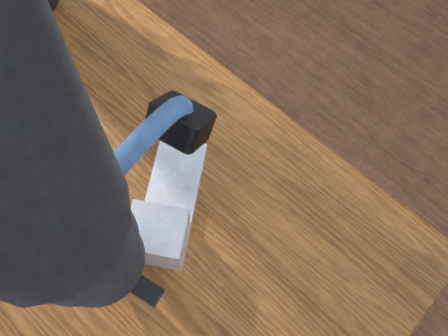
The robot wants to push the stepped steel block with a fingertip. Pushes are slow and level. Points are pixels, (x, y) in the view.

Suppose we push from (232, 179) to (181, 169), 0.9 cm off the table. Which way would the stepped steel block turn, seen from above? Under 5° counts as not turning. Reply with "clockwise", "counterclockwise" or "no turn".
counterclockwise
